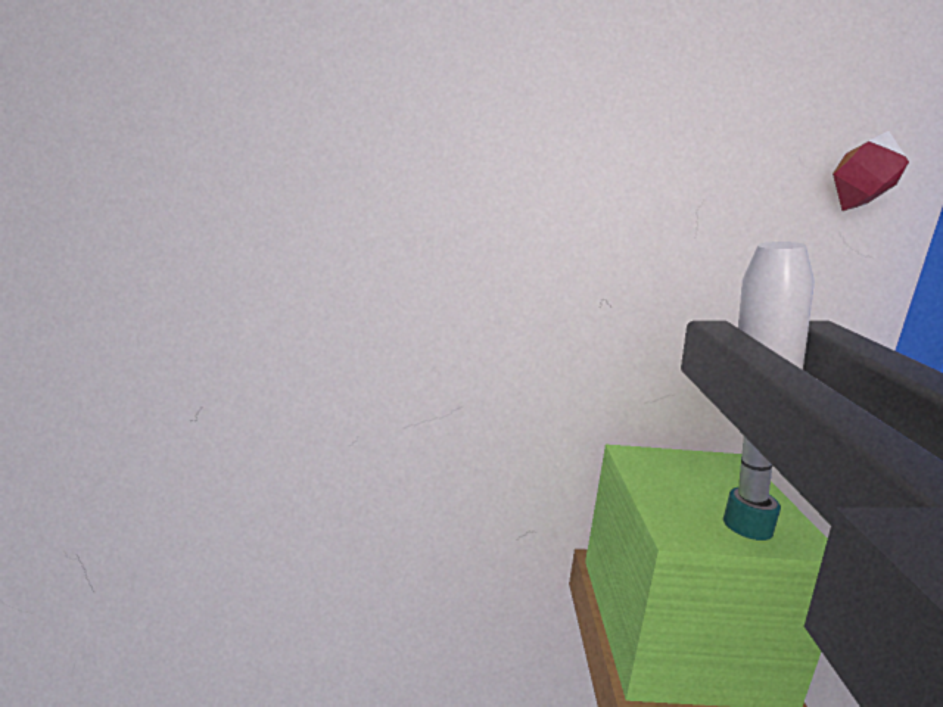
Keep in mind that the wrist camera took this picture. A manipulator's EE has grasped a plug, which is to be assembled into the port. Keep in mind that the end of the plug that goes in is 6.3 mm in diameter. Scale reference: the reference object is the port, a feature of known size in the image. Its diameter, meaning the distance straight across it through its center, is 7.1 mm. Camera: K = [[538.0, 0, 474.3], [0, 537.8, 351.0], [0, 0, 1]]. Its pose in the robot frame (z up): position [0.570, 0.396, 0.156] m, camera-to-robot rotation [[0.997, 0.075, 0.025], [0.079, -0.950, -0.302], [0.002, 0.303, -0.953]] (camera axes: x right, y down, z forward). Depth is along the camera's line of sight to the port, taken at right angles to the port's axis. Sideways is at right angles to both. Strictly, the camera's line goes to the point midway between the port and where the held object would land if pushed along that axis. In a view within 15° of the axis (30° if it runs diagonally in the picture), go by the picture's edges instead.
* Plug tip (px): (752, 496)
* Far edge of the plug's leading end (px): (754, 491)
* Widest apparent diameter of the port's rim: 34 px
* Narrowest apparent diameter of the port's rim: 13 px
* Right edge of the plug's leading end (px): (763, 499)
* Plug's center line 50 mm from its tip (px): (776, 287)
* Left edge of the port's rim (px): (739, 493)
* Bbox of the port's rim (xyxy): [739, 490, 771, 506]
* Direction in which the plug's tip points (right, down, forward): [0.08, 0.94, 0.34]
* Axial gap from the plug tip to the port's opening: 2 mm
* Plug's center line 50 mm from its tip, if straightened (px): (810, 285)
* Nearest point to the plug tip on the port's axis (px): (756, 492)
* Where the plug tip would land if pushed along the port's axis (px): (751, 502)

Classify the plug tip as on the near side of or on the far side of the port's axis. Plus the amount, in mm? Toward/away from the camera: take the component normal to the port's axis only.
Near side, 3 mm

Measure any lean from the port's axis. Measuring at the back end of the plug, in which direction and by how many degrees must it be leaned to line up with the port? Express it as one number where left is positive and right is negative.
-6°

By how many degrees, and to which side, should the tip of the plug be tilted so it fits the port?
6° to the left

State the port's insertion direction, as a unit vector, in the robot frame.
[0.00, -1.00, 0.00]

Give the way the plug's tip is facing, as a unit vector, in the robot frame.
[0.16, -0.99, -0.04]

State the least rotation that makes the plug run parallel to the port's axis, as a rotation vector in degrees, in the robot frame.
[-2, 0, -9]

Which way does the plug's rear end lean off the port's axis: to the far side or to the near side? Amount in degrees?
Near side, 7°

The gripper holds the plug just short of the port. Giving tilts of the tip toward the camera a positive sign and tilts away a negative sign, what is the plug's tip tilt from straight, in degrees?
-7°
